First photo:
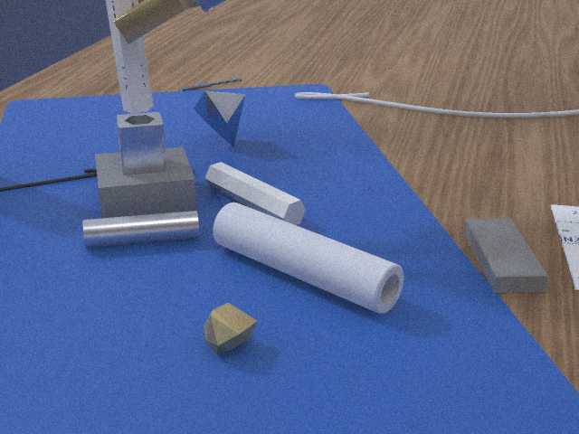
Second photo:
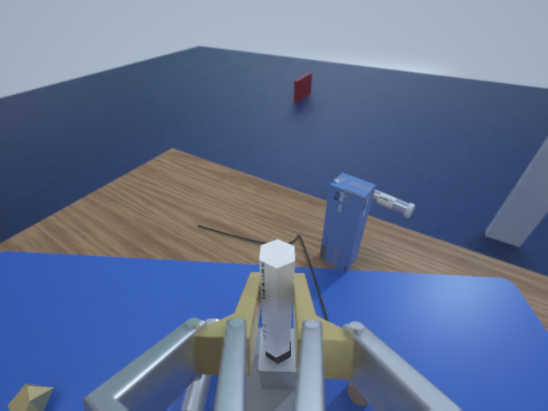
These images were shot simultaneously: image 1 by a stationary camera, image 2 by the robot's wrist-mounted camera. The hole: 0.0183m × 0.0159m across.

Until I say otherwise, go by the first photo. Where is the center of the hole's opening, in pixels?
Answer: [139, 119]
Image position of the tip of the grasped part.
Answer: [138, 108]
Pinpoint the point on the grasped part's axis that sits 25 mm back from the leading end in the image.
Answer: [132, 67]
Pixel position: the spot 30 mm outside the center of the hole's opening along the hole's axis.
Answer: [135, 70]
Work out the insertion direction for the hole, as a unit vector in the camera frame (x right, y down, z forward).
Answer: [-0.01, 0.90, 0.44]
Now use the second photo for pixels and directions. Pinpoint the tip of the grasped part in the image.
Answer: [276, 342]
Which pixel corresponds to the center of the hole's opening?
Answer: [278, 348]
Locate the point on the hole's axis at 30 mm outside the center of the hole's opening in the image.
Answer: [278, 324]
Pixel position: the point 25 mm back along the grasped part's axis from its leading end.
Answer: [276, 319]
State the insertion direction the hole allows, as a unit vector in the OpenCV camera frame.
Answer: [0.02, 0.77, 0.64]
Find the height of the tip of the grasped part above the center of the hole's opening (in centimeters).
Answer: 0.75
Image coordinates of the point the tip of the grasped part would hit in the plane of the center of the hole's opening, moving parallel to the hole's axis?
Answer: [276, 348]
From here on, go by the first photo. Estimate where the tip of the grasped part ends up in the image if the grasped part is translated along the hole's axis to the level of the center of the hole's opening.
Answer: [139, 120]
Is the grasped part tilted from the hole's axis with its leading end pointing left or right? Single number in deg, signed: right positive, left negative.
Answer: 4
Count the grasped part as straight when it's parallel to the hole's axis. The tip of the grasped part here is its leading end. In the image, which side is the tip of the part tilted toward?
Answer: Right
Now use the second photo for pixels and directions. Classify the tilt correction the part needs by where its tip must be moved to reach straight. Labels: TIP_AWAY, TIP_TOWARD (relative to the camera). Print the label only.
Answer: TIP_AWAY
